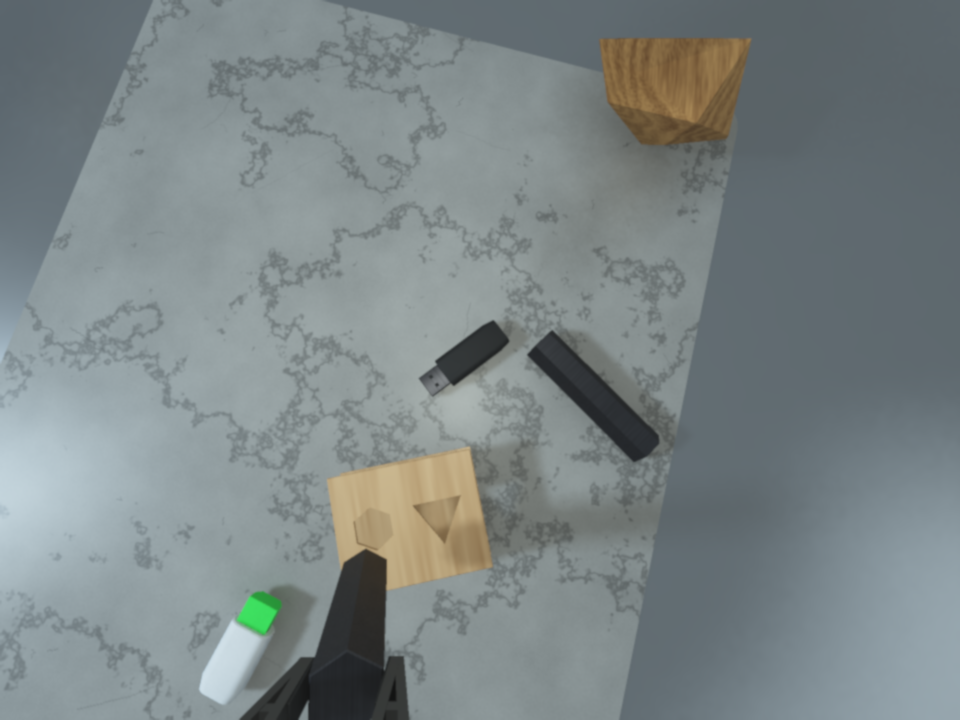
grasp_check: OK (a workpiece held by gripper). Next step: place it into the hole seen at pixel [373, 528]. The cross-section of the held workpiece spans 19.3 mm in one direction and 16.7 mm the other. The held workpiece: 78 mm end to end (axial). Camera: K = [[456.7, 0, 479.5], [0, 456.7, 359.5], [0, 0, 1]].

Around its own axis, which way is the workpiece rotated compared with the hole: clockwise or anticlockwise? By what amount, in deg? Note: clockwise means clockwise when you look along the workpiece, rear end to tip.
Clockwise, 11 degrees
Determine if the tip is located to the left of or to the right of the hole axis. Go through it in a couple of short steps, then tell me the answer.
Tip at (365,573), hole at (373,528)
Gap along the axis ≈ 26.8 mm
Pushed straight in, it lands at (378,554)
Its miss has a component of 6.0 px to the right
Scale that way ≈ 2.2 px/mm
Offset = 6.0 / 2.2 = 2.7 mm
Answer: Right
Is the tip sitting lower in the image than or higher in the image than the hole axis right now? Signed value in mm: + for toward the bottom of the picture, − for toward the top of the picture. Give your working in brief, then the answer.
Tip at (365,573), hole at (373,528)
Gap along the axis ≈ 26.8 mm
Pushed straight in, it lands at (378,554)
Its miss has a component of 25.2 px toward the bottom of the picture
Scale that way ≈ 2.29 px/mm
Offset = 25.2 / 2.29 = 11.0 mm
Answer: 11.0
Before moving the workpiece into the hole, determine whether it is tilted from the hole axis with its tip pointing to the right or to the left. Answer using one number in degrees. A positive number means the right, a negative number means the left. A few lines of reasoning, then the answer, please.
Tip at (365,573)
50 mm back along its center line: (355,635)
If it were straight, that would be at (326,629)
The difference has a component of 28.7 px to the right
At about 3.48 px/mm, that's 28.7 / 3.48 = 8.2 mm
Its rear end leans asin(8.2 / 50) = 9° that way, so its tip points to the left
Answer: -9
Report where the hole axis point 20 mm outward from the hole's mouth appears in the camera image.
(363,539)
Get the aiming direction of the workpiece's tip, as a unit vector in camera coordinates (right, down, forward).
[-0.19, 0.10, 0.98]
